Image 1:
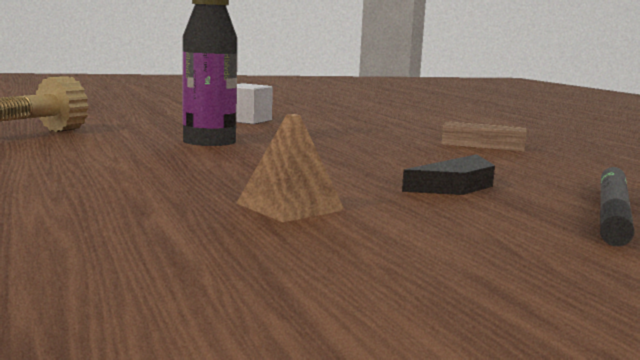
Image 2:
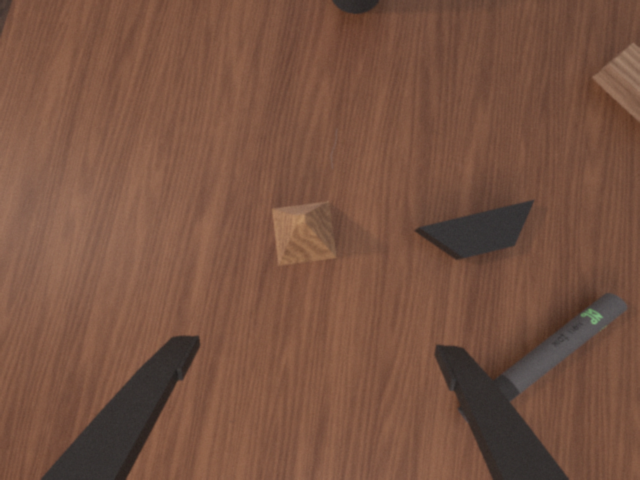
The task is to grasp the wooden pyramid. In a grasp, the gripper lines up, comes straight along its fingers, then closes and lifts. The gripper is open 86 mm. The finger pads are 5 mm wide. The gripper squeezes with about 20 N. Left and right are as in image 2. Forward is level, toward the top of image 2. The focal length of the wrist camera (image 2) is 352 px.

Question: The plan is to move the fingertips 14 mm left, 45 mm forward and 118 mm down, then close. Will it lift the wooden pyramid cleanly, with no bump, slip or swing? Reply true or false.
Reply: false

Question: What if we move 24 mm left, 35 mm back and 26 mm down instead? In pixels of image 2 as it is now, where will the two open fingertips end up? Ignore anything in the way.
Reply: (160, 418) and (362, 425)

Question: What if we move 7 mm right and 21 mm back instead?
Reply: (217, 401) and (457, 410)

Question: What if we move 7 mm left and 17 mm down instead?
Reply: (196, 334) and (404, 342)
